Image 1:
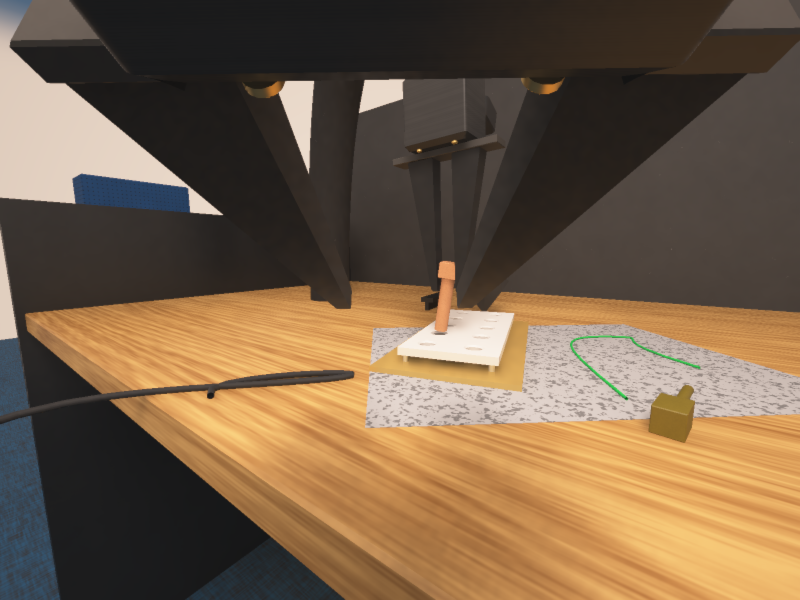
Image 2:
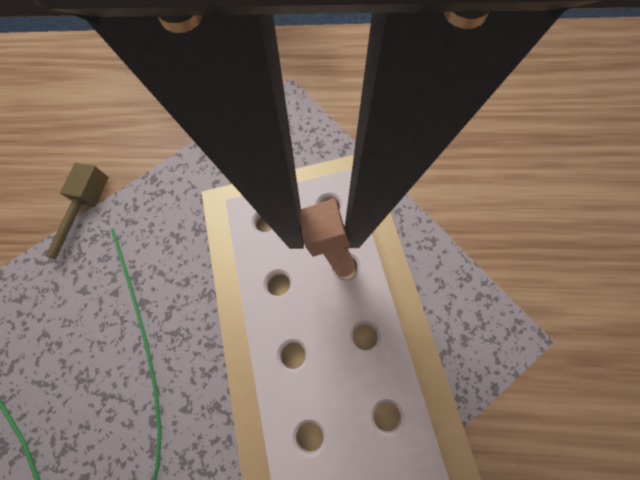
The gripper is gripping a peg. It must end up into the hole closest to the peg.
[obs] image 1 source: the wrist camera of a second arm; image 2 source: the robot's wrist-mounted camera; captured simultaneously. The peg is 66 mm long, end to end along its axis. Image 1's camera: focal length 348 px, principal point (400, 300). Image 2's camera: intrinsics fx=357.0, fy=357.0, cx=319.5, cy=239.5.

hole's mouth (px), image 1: (439, 333)
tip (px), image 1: (440, 329)
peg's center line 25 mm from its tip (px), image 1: (444, 304)
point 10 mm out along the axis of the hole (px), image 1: (439, 322)
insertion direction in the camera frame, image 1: [0.00, 0.99, 0.14]
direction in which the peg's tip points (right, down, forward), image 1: [-0.12, 0.97, 0.22]
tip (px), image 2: (343, 266)
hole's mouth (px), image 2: (345, 266)
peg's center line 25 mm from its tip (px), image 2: (336, 252)
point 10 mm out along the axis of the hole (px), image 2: (346, 261)
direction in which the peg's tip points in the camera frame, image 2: [0.21, 0.33, 0.92]
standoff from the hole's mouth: 3.2 mm
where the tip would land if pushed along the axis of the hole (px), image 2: (343, 267)
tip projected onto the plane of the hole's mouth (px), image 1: (440, 333)
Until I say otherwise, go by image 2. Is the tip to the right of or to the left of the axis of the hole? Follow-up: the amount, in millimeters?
left, 1.1 mm
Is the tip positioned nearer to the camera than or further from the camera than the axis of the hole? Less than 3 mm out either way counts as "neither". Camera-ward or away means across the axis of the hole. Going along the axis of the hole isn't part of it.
neither
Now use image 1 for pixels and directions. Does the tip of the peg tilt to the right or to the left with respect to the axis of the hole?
left
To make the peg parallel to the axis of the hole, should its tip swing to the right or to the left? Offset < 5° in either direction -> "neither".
right
